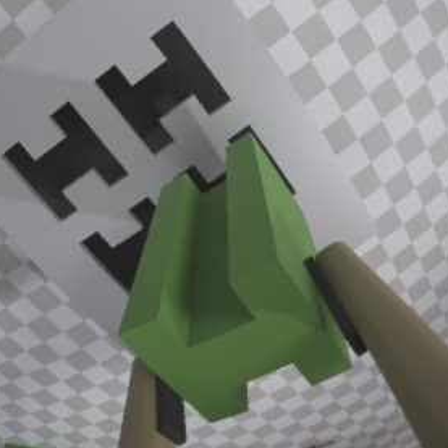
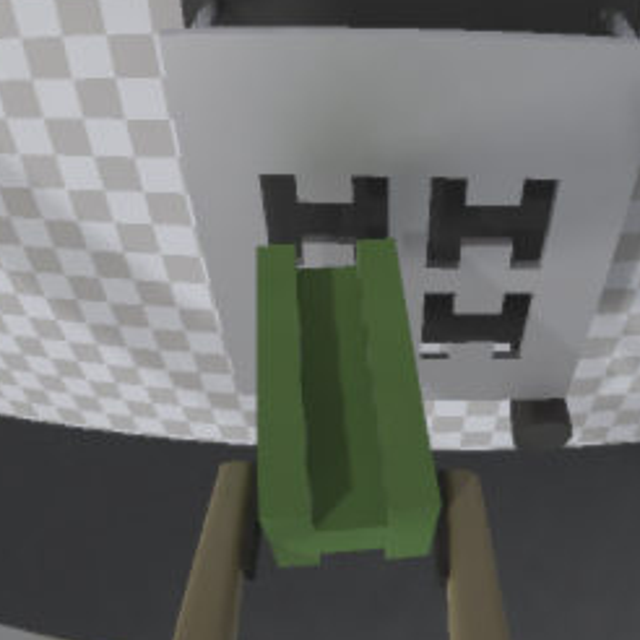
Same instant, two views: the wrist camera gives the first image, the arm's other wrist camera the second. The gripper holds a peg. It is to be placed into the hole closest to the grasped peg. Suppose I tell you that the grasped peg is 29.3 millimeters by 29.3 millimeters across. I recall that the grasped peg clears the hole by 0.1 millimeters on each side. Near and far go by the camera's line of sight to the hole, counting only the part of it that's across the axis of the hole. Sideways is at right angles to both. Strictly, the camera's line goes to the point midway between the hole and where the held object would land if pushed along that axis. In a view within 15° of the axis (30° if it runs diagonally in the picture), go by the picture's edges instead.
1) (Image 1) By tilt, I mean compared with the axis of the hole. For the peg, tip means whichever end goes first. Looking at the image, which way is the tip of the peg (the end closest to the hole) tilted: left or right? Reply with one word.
right
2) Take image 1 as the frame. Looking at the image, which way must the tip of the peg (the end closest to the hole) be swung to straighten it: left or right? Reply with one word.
left
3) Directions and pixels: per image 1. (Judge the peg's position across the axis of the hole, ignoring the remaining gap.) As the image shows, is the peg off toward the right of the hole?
No
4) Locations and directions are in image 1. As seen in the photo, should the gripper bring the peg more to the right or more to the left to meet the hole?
It should bring it more to the right.
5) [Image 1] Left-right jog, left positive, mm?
-2 mm
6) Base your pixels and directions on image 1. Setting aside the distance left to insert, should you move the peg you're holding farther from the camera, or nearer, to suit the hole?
Farther
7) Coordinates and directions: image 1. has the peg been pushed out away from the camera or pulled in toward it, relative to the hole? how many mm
pulled in toward the camera, 4 mm
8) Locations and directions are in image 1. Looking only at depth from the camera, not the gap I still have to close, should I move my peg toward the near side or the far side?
Toward the far side.
